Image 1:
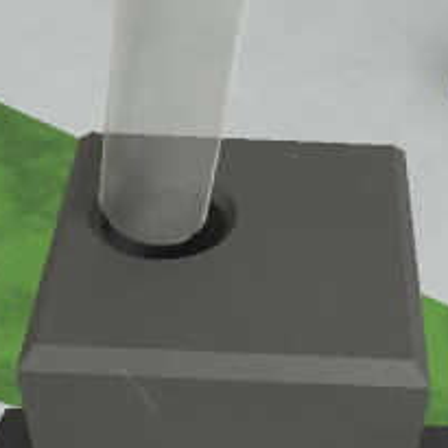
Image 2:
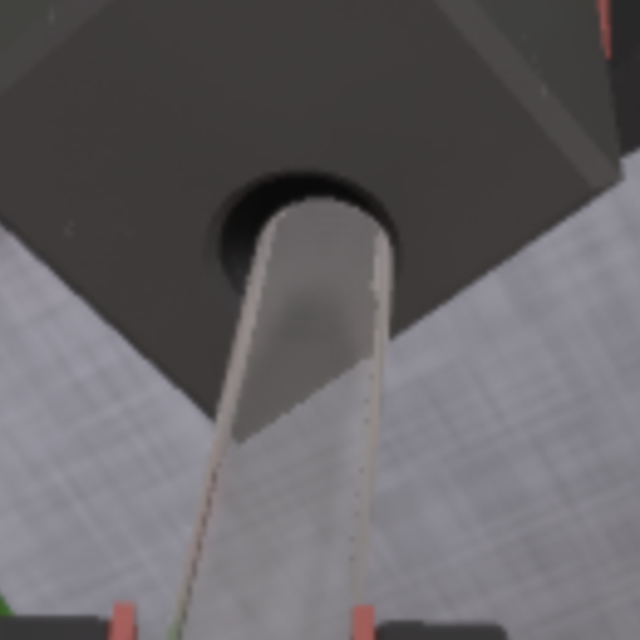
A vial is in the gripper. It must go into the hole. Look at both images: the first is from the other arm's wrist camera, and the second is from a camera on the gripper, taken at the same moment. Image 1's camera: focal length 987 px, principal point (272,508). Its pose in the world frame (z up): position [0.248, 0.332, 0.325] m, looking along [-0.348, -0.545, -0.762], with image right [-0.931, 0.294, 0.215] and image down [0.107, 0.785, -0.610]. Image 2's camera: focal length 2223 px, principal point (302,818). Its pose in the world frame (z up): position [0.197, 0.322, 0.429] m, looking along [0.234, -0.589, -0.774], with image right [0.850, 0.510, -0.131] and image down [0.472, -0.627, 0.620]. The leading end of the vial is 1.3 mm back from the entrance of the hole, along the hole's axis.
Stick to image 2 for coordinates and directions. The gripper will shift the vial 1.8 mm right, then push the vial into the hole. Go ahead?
Not yet. That move goes the wrong way. Swing the vial's tail end 3.3° right and 10.8° away from the camera, pivoting on its tip. Shift the vial 1.8 mm left. Then guide it straight in.
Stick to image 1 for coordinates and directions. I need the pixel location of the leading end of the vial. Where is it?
(152,211)
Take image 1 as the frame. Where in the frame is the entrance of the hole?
(163,213)
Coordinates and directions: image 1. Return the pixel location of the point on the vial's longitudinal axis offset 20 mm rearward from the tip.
(176,37)
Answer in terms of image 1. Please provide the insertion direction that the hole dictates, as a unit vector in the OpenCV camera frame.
[-0.03, 0.63, 0.77]
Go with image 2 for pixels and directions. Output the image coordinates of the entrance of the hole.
(302,258)
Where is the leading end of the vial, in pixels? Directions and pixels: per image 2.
(324,263)
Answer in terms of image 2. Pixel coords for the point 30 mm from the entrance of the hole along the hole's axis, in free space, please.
(295,488)
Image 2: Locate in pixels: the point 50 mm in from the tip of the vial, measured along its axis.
(275,567)
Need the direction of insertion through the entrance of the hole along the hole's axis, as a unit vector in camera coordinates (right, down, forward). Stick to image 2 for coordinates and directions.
[0.02, -0.73, 0.68]
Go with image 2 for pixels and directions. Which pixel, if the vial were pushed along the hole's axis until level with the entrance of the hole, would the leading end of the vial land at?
(324,254)
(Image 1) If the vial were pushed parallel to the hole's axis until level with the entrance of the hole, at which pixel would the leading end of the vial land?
(153,222)
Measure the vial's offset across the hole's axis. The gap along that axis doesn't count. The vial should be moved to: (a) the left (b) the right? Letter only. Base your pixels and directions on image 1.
b
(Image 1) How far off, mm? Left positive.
1.1 mm
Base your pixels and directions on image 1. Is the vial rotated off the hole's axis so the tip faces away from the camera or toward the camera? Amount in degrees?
away, 6.2°
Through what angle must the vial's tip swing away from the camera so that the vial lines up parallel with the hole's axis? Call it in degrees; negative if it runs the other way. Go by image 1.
-6.2
